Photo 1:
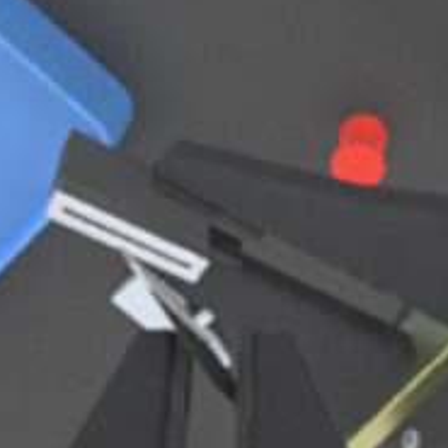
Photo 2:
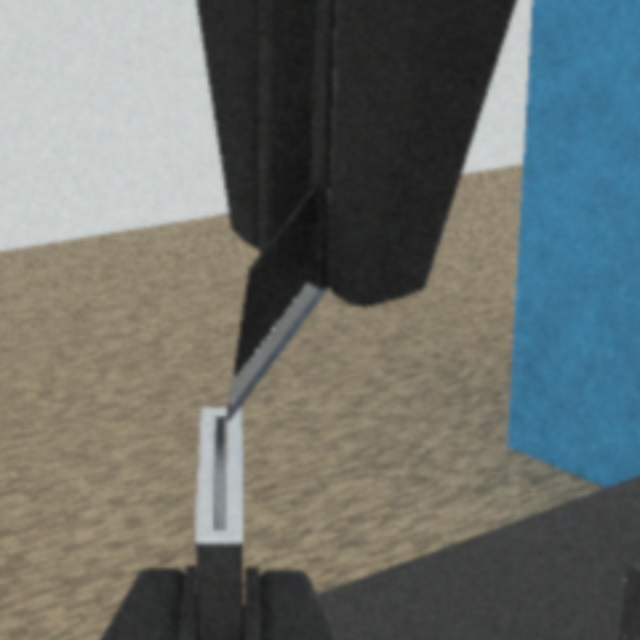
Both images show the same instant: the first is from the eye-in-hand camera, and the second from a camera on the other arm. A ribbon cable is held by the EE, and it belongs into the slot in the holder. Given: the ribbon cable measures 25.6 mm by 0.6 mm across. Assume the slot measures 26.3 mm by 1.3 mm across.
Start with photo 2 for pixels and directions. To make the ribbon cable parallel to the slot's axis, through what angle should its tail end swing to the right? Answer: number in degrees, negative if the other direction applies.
-5
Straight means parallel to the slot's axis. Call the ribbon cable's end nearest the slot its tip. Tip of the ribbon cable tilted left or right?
Left
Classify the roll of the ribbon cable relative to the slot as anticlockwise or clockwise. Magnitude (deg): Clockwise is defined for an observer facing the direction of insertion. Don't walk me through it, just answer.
Clockwise, 32 deg
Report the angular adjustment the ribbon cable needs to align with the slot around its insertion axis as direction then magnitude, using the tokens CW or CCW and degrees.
CCW 32
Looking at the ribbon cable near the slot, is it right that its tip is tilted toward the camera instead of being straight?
No
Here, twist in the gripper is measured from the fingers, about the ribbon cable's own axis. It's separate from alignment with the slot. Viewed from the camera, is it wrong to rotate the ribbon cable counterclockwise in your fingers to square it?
Yes
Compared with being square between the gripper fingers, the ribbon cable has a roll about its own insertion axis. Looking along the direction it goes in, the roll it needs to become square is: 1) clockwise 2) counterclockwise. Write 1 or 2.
1
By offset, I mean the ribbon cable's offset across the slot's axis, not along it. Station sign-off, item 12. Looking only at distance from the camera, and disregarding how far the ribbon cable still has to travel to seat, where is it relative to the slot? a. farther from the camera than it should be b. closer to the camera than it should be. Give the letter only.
b
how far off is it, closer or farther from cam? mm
closer, 2.3 mm
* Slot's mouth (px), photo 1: (128, 240)
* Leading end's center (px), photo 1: (155, 280)
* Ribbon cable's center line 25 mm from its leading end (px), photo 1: (232, 393)
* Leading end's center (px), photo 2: (287, 339)
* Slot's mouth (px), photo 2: (219, 467)
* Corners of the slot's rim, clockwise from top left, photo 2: (216, 414), (225, 414), (223, 528), (213, 528)
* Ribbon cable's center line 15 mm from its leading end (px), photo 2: (305, 263)
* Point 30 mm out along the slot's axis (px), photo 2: (214, 244)
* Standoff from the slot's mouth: 19.5 mm
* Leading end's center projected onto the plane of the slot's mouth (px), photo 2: (284, 477)
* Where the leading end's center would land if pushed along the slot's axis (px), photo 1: (161, 213)
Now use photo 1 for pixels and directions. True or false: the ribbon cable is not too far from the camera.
True
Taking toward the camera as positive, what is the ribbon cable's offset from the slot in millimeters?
6.8 mm
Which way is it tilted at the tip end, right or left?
left
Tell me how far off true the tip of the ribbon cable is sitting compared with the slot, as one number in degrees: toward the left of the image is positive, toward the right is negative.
31°
